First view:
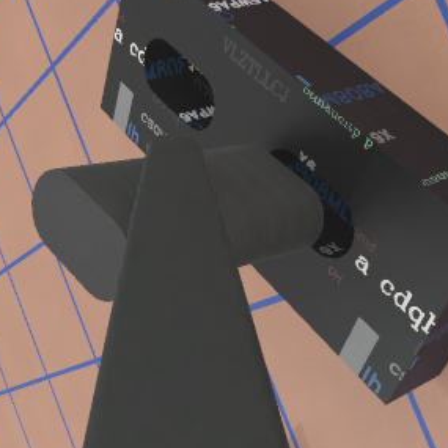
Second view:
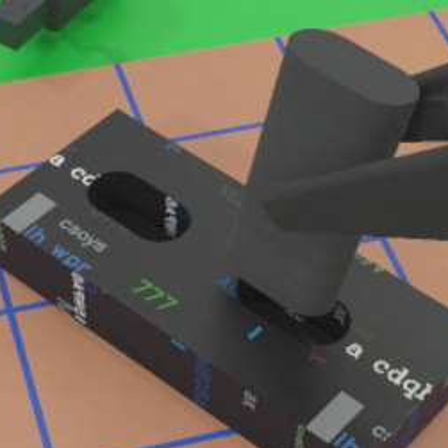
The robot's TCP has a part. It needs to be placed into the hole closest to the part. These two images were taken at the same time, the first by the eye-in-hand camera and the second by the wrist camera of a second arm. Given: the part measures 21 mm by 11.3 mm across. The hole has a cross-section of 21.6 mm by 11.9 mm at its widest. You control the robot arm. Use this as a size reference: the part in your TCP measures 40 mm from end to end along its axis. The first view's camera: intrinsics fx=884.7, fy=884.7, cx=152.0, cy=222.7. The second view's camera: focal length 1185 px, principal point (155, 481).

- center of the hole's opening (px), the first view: (304, 203)
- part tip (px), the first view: (272, 196)
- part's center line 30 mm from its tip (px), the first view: (133, 223)
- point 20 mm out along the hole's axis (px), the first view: (208, 236)
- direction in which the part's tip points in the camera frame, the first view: [0.72, -0.14, 0.68]
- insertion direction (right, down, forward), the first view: [0.80, -0.26, 0.54]
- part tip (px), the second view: (280, 277)
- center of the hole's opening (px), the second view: (292, 304)
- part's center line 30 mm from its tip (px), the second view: (333, 123)
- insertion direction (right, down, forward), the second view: [-0.01, 0.55, 0.84]
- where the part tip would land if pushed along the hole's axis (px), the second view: (277, 294)
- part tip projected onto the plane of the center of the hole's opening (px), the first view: (291, 190)

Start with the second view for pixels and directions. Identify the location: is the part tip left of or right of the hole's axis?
left

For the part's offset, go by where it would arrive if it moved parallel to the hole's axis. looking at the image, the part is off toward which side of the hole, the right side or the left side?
the left side

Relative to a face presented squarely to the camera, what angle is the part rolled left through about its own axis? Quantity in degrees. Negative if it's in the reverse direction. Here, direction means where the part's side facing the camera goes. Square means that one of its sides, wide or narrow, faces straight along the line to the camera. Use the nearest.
22.7

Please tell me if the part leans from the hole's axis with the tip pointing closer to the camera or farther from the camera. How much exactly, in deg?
closer, 8.3°

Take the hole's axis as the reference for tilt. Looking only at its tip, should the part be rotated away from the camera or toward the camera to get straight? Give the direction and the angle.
Away from the camera, 8.3°

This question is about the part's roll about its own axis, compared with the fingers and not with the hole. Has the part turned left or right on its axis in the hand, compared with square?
left

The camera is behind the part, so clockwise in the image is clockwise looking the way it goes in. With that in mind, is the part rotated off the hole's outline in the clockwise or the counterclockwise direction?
It's rotated off in the counterclockwise direction.

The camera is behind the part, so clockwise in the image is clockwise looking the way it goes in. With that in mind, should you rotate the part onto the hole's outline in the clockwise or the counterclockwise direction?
Rotate it in the clockwise direction.

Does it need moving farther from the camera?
No.

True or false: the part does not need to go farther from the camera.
True

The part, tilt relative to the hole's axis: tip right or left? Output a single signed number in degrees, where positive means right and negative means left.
-8.5

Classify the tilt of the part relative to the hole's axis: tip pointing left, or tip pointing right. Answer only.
left
